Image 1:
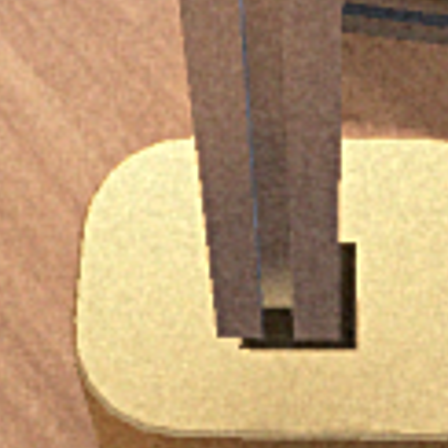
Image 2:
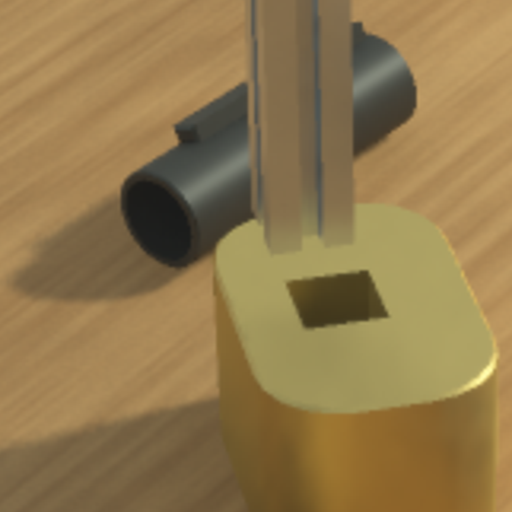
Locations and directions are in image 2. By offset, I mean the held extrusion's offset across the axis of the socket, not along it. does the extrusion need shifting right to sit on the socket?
yes

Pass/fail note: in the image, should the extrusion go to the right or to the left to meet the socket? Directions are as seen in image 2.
To the right

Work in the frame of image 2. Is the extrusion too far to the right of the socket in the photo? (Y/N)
N

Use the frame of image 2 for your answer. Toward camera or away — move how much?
0.7 mm toward the camera.

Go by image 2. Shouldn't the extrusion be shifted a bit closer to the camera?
Yes
